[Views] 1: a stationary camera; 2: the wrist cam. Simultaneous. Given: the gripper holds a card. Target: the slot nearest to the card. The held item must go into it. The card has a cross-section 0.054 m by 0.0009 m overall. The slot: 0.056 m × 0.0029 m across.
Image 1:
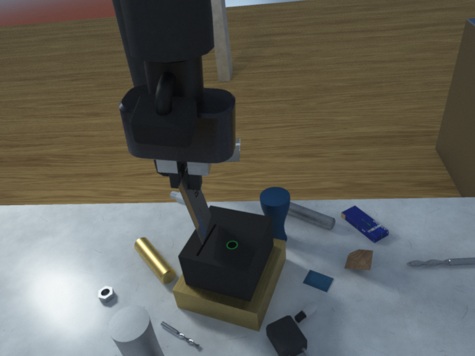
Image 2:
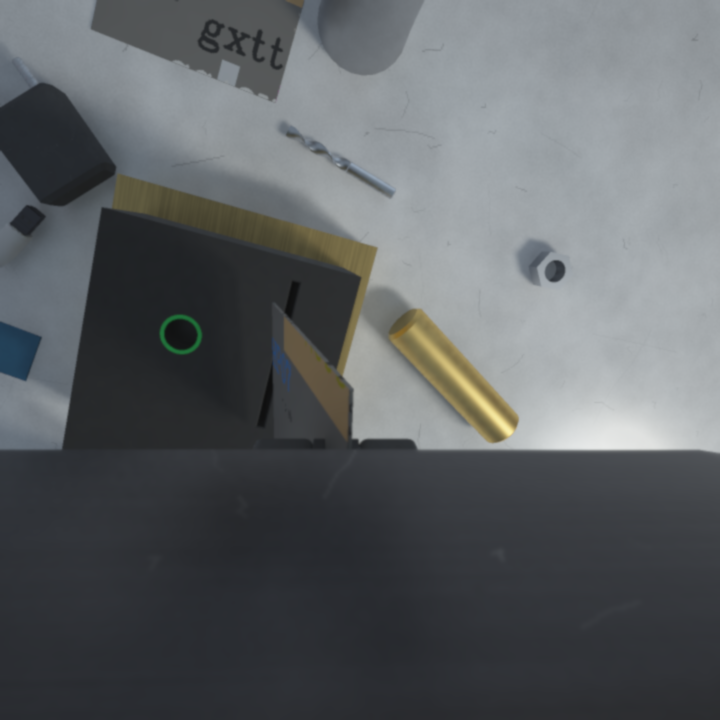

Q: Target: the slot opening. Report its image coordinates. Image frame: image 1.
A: [206, 239]
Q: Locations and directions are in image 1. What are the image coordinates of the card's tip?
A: [207, 229]
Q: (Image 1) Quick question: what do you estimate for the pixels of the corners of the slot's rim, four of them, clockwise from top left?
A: [214, 224], [216, 224], [198, 255], [196, 255]
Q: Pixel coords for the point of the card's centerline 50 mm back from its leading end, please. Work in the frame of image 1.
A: [194, 197]
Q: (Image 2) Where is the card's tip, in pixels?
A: [274, 380]
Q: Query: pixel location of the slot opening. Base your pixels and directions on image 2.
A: [277, 356]
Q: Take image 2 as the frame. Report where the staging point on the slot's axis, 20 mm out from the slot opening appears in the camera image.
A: [277, 370]
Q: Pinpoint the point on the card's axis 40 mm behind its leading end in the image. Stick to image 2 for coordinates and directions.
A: [298, 426]
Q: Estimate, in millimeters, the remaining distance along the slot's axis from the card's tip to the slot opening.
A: 12.1 mm
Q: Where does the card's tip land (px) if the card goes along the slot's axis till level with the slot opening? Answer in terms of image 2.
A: [274, 371]
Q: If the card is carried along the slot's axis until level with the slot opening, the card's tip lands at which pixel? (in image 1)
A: [208, 236]
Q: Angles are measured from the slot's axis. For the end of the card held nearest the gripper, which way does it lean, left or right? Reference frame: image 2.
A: right
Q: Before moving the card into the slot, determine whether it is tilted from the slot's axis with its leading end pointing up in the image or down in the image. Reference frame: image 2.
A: Up
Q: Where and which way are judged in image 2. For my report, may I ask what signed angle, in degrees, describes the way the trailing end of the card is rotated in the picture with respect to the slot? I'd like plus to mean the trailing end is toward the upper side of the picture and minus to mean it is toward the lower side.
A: -3°
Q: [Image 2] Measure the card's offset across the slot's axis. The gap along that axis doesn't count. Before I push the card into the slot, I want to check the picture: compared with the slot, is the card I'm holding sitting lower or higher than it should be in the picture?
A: lower
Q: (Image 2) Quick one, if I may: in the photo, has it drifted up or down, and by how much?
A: Down, 5.5 mm
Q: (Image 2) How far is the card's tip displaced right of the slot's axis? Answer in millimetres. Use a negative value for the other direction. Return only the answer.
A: -1.2
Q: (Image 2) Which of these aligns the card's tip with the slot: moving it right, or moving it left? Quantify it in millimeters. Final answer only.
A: Right, 1.2 mm
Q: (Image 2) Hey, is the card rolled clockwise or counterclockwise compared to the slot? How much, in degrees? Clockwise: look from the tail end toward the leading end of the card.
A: Counterclockwise, 14°
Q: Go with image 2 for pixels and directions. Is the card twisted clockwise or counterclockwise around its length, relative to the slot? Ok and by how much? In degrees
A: Counterclockwise, 14°
